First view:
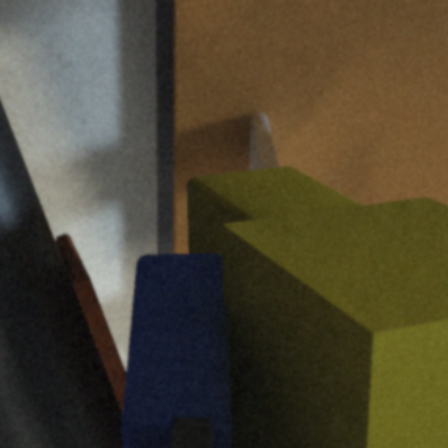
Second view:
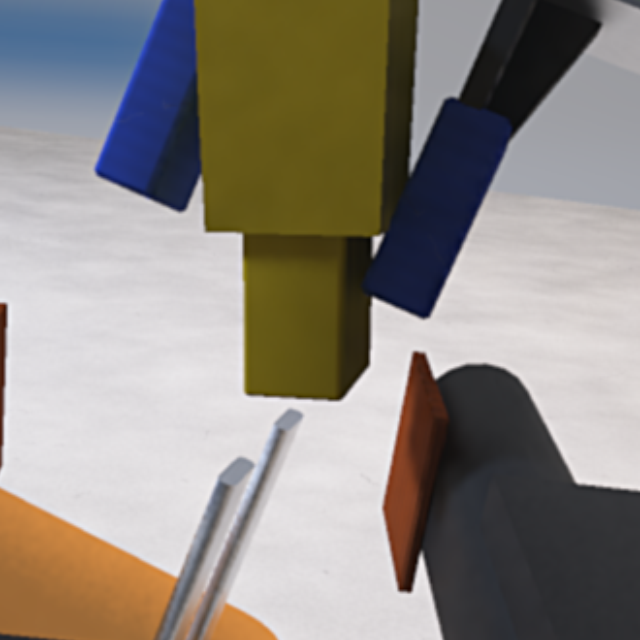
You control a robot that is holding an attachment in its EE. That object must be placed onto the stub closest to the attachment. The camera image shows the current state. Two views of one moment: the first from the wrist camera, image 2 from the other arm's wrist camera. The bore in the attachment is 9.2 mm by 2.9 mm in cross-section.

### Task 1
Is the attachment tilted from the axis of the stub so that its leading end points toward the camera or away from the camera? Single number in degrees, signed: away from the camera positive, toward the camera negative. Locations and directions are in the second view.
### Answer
-4
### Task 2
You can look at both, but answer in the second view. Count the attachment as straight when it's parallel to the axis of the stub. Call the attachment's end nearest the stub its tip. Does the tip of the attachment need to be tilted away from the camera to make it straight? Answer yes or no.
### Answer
yes
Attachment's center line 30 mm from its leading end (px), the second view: [312, 75]
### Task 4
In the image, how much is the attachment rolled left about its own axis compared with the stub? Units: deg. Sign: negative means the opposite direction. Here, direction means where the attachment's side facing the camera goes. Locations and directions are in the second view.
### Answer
-2
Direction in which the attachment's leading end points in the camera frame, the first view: [-0.39, -0.40, 0.83]
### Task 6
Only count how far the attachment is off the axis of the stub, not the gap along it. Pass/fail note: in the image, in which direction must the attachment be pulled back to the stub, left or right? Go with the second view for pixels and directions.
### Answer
Left
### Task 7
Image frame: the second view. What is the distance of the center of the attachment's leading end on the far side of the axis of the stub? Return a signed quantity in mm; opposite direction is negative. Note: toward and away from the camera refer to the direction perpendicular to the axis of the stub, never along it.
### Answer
-1.8
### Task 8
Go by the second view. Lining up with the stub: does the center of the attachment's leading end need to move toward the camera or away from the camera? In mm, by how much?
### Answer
Away, 1.8 mm
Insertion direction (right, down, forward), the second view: [-0.34, 0.86, 0.37]
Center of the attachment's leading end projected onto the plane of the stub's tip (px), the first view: [237, 219]
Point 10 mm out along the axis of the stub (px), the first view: [281, 264]
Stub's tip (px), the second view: [236, 470]
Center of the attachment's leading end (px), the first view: [241, 262]
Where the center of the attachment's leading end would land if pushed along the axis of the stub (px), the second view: [264, 489]
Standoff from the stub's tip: 13.3 mm
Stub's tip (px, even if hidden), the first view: [275, 232]
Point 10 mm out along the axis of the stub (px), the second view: [269, 389]
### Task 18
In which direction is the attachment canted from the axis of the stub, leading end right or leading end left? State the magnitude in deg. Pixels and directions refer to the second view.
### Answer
Right, 21 degrees
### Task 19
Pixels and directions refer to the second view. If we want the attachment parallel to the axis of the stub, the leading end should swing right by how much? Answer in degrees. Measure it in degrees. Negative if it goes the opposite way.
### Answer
-21
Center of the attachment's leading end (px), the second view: [310, 380]
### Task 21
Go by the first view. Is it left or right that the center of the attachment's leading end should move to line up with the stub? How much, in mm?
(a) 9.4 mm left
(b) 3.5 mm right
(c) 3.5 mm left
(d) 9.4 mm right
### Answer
b
